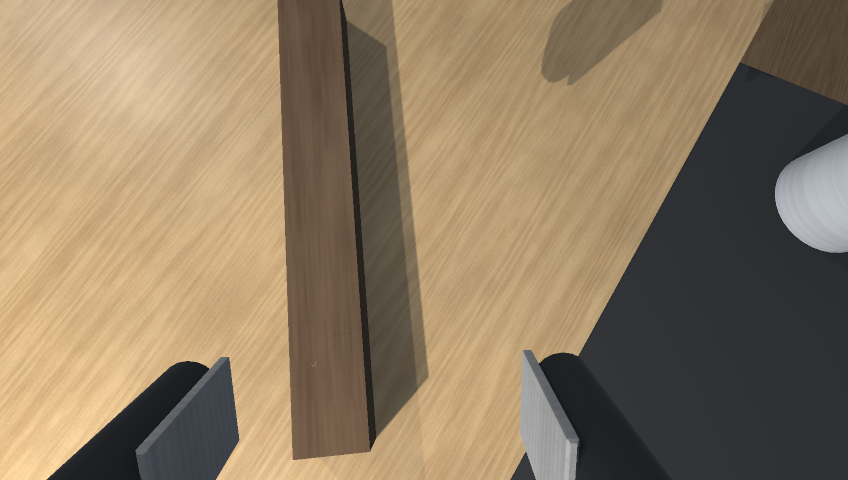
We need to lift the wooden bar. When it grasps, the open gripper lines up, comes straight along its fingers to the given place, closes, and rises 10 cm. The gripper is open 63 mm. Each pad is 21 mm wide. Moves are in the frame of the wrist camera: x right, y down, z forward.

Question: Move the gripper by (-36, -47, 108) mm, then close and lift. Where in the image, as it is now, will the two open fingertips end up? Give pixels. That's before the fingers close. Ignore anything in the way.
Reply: (257, 214) and (393, 211)

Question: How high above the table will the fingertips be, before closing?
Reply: 9 mm

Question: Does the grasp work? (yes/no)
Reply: yes
